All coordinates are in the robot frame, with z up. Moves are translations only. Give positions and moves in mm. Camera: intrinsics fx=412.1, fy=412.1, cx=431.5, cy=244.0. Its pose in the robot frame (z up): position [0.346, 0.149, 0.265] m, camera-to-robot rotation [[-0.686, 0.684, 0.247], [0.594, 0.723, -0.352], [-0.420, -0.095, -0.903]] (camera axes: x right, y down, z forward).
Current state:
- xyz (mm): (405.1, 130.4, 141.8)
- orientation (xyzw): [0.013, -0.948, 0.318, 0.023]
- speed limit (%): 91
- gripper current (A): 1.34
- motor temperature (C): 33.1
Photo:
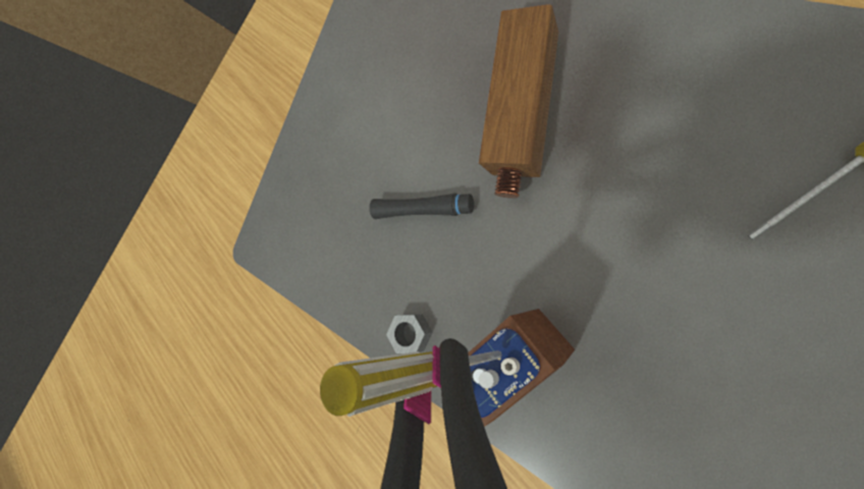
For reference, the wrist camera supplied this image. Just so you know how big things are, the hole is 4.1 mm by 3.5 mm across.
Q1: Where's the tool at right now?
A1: (405.1, 130.4, 141.8)
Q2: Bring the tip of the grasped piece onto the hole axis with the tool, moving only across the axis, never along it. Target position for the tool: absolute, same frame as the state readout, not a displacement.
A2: (404.9, 137.2, 142.4)
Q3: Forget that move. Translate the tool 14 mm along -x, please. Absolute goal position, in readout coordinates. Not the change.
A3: (391.1, 130.4, 141.8)
